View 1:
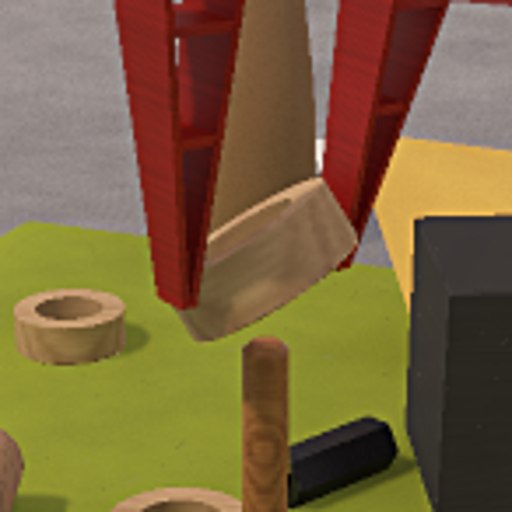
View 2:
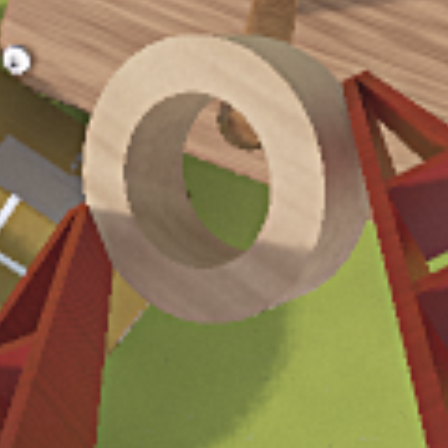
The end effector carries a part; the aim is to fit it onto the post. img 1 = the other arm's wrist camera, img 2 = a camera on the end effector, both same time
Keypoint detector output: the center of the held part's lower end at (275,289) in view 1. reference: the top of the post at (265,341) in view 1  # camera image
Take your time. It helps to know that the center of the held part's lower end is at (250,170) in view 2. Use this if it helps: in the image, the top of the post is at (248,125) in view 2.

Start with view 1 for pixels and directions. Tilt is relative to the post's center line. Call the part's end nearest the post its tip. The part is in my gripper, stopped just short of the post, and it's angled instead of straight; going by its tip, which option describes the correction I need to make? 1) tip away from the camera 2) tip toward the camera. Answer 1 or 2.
1
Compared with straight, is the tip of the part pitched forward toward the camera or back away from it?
The tip is pitched forward toward the camera.
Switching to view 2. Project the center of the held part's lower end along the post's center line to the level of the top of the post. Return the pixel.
(256,138)
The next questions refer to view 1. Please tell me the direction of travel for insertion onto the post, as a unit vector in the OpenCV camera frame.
[0.02, 0.88, 0.47]
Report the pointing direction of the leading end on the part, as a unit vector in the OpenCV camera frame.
[0.54, 0.80, 0.27]
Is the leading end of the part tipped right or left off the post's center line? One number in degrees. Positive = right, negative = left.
32
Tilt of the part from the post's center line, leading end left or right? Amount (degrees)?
Right, 32 degrees
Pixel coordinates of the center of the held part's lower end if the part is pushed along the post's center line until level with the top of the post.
(275,344)
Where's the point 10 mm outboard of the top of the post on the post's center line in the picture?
(266,284)
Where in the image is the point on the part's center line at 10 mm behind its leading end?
(243,237)
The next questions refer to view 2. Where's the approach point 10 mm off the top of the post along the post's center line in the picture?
(240,158)
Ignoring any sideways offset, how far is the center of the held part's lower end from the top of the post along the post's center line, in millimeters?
9.7 mm
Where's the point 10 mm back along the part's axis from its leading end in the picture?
(199,179)
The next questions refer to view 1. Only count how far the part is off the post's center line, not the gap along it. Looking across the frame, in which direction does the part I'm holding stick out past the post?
To the right.
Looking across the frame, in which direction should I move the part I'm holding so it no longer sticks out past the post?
To the left.
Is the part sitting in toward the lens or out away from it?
in
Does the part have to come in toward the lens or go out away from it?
out
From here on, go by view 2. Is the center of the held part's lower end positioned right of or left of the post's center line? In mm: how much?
Right, 1.4 mm
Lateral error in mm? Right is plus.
1.4 mm
